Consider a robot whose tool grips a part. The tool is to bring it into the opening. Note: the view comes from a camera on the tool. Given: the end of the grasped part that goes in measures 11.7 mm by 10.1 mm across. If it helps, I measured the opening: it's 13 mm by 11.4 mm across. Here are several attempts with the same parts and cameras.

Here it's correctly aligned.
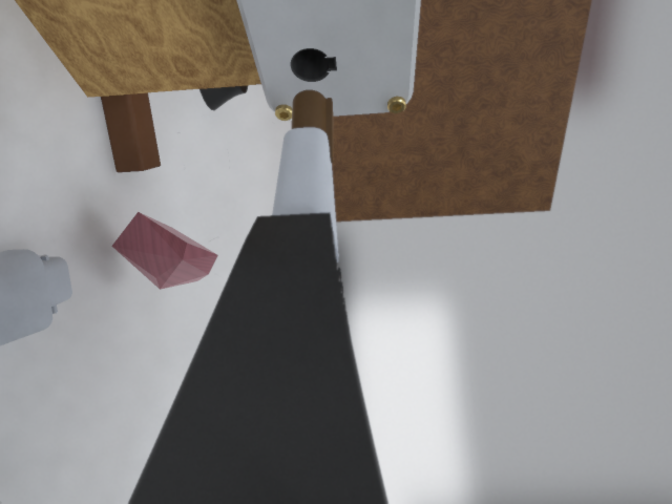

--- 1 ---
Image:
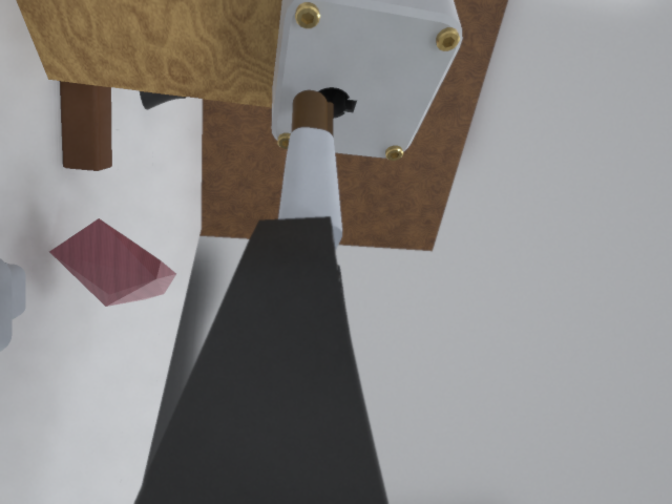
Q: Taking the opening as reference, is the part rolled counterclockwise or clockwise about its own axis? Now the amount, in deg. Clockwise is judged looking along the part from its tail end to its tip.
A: 0°

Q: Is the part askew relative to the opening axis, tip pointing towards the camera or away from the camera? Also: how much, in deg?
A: towards, 2°

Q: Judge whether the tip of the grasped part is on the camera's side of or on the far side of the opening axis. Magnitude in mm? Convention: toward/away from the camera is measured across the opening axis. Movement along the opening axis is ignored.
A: camera's side, 6.8 mm

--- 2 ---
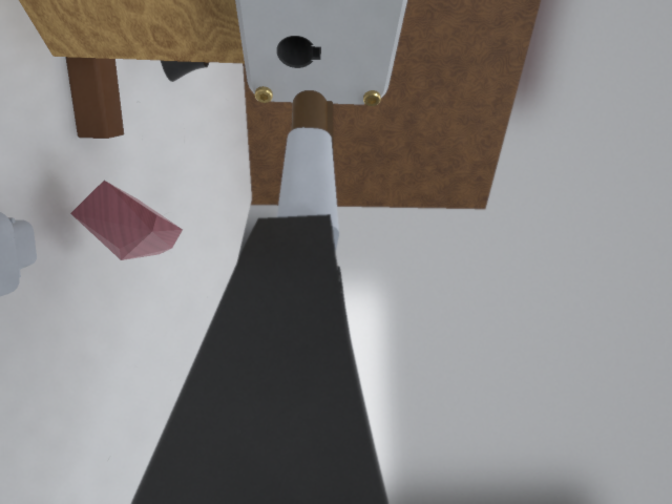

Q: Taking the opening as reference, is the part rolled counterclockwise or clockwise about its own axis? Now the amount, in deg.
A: clockwise, 2°

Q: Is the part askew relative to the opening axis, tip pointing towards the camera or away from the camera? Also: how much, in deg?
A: away, 2°

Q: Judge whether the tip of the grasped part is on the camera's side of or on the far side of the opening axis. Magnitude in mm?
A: camera's side, 2.9 mm

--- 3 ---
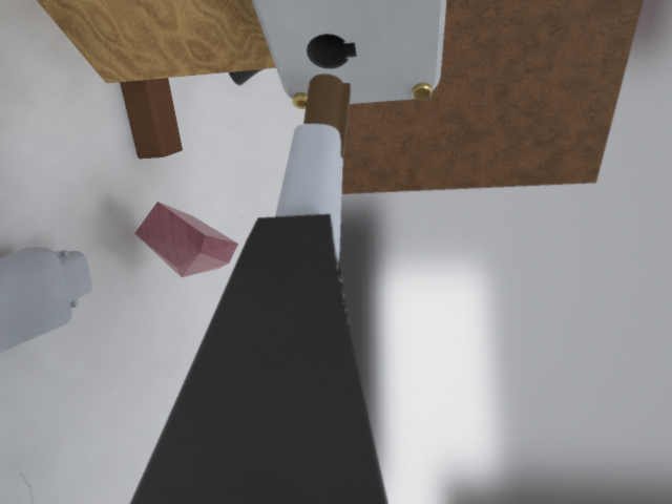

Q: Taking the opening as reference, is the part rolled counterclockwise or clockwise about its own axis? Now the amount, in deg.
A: clockwise, 4°

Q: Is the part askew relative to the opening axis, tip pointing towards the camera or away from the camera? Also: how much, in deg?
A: towards, 6°

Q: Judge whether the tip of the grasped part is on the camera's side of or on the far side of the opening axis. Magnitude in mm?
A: far side, 0.3 mm

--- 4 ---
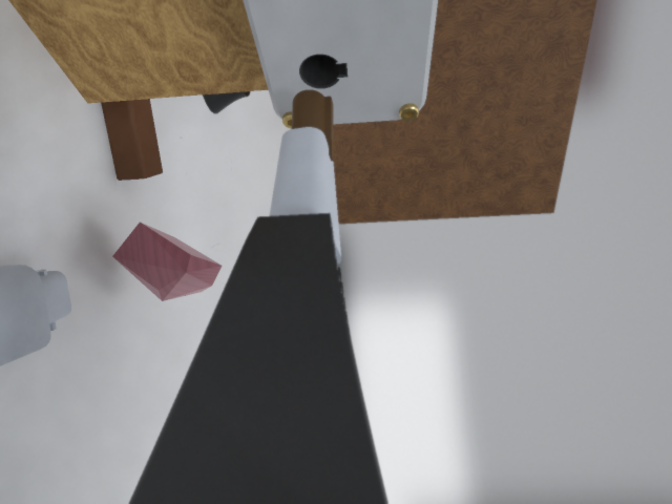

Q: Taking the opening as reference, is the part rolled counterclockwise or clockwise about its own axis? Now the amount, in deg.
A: counterclockwise, 6°

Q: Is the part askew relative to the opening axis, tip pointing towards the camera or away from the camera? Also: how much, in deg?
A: 0°

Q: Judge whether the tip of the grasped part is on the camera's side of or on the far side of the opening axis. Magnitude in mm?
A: far side, 3.3 mm

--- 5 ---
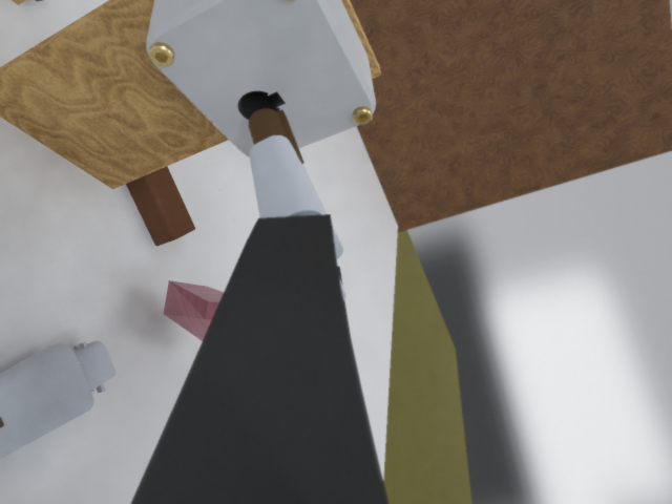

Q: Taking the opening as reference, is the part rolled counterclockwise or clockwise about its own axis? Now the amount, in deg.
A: clockwise, 7°

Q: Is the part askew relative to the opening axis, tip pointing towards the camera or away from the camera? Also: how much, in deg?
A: away, 8°

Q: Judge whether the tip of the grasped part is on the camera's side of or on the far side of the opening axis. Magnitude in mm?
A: far side, 0.6 mm

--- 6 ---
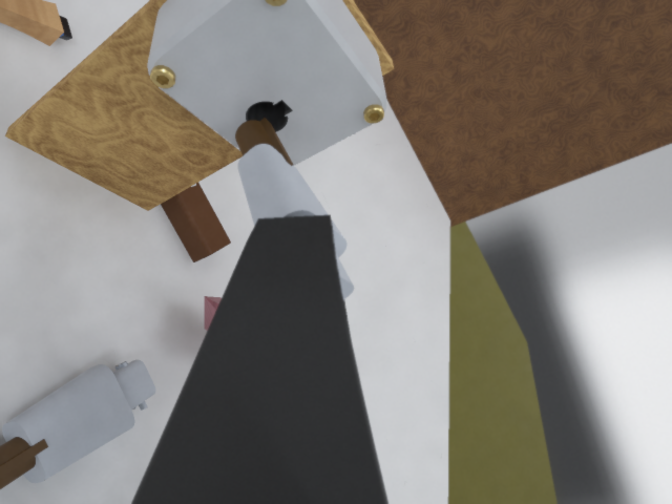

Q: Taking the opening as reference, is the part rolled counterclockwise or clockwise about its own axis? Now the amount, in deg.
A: clockwise, 2°

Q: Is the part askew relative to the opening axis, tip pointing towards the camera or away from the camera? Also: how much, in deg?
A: away, 12°

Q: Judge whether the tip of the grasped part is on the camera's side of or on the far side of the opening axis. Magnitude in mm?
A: far side, 4.6 mm

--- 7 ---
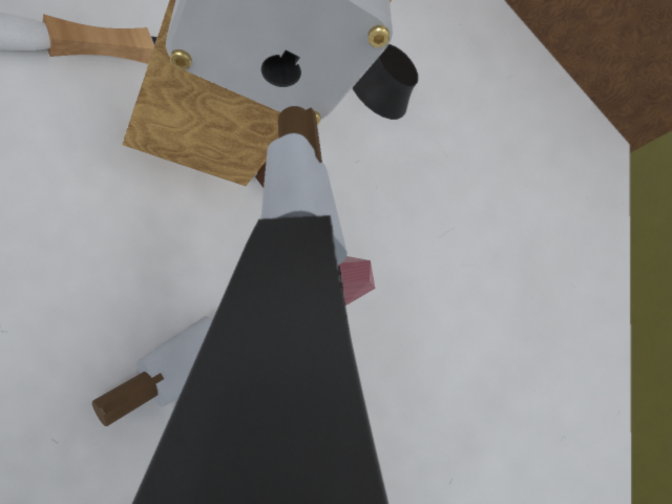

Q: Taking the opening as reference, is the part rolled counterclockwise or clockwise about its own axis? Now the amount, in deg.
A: clockwise, 32°

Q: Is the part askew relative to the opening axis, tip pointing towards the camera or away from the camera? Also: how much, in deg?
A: away, 10°

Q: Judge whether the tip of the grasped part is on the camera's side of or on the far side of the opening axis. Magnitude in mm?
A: far side, 2.6 mm
